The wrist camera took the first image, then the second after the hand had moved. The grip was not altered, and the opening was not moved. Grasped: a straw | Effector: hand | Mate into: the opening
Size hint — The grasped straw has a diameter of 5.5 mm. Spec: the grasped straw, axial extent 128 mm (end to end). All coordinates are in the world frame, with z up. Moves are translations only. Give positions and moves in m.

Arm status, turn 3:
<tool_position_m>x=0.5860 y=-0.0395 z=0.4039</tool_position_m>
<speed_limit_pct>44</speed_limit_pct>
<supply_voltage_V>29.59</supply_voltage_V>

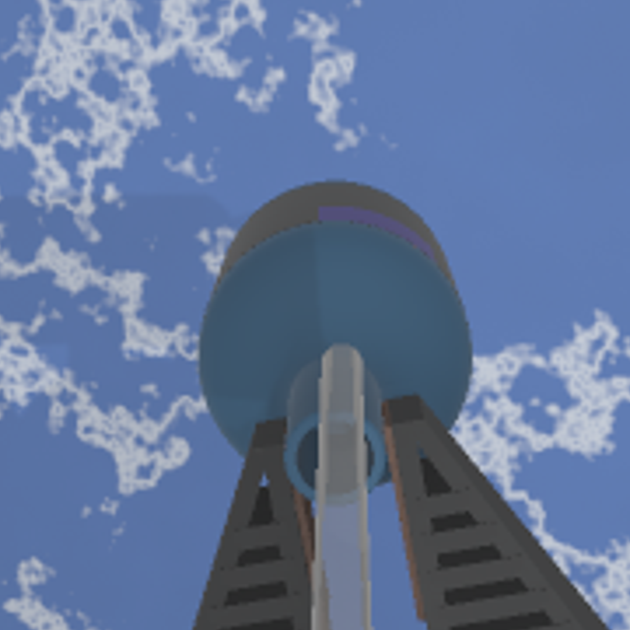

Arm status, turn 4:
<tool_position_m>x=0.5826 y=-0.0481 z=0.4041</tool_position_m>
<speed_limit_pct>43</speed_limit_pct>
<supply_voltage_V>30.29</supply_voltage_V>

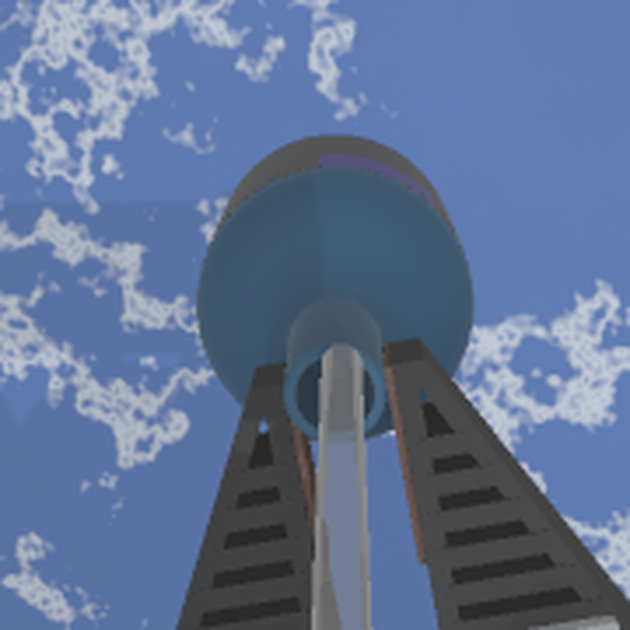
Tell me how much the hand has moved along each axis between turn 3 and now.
x=-0.0034 y=-0.0086 z=0.0002
